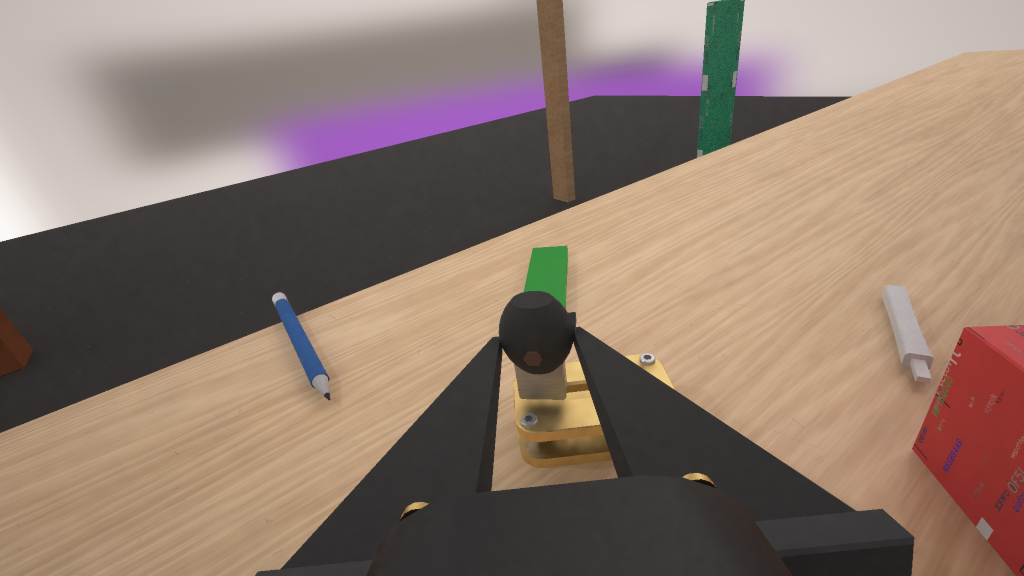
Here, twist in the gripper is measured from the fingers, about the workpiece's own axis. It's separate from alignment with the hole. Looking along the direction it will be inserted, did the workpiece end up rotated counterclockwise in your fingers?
No
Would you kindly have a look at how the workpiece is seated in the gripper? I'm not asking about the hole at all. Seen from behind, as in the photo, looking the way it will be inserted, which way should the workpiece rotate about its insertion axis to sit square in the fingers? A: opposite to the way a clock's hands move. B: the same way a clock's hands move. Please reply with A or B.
A
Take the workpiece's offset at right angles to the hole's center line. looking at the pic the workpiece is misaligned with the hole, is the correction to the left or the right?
to the right
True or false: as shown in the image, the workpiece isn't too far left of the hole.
False
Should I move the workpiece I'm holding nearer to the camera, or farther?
I should move it farther.
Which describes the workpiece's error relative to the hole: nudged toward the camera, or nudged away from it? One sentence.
It's nudged toward the camera.
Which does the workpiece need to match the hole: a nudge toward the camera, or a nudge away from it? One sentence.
It needs a nudge away from the camera.
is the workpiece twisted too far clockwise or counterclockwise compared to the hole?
clockwise
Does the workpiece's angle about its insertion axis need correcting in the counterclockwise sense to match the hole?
Yes.
